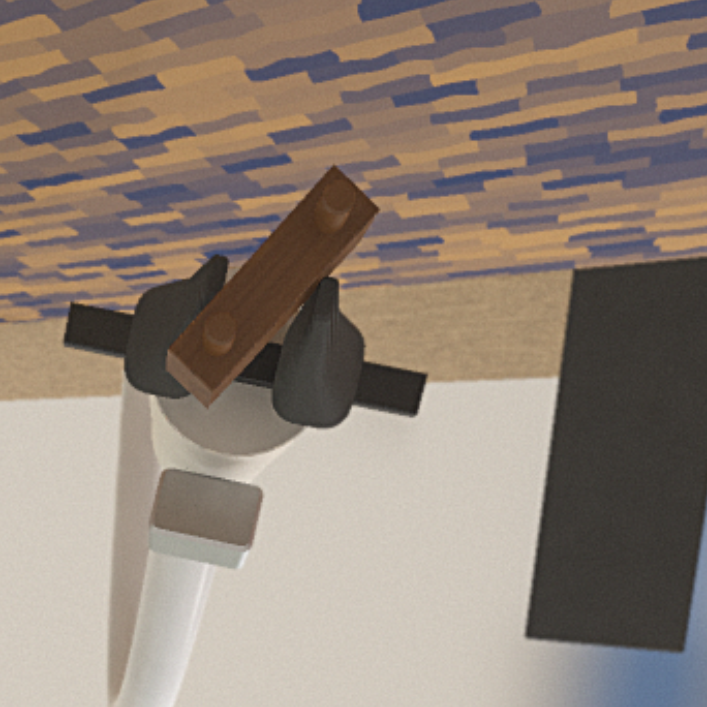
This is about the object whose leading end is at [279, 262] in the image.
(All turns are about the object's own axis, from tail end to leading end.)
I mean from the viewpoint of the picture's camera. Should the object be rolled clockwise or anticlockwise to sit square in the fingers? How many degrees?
31 degrees anticlockwise
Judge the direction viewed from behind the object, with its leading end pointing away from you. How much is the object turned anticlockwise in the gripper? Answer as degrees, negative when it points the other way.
+31
